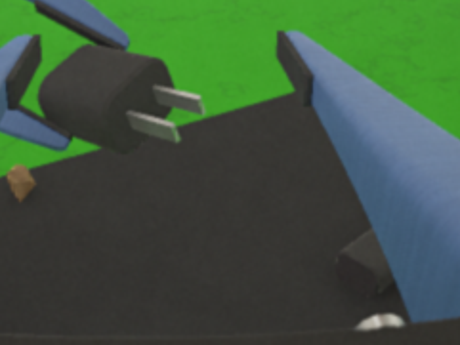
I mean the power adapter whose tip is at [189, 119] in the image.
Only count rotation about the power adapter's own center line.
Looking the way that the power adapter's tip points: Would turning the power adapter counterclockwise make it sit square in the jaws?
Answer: No
